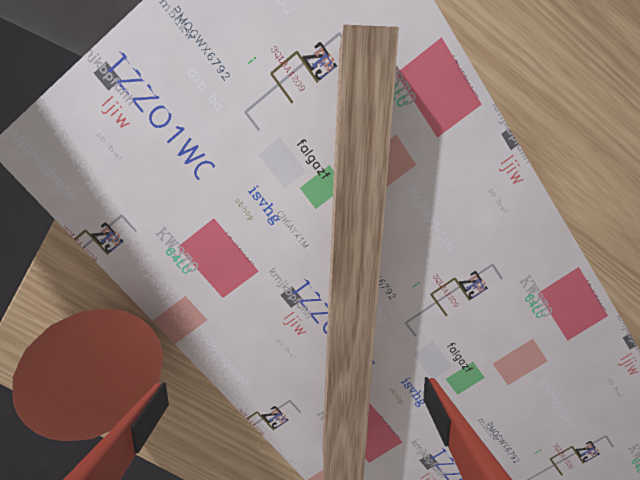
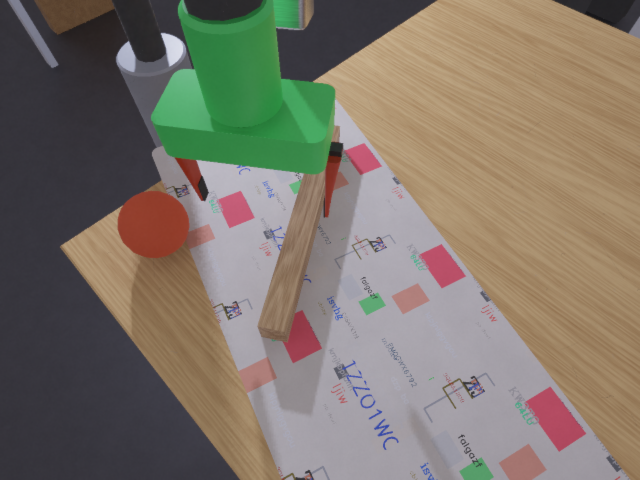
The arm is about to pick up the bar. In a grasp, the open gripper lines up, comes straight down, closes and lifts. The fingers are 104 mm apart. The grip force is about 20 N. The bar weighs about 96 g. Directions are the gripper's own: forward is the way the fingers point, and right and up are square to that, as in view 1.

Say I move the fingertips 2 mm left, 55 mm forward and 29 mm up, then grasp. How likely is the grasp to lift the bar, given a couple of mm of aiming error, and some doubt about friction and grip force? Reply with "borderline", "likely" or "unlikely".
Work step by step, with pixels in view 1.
Open fingertips: [203, 278] and [390, 275]
Their height above the table: 13 mm
Way in: clear.
The fingers overlap it by 14 mm from their tips.
Width at the pads: 23 mm
Once gripped, the pads press on it head-on.
Weight: about 96 g
Center of mass: [352, 281], 3 mm horizontally from the middle of where it's gripped
The pads can hold that.
Answer: likely
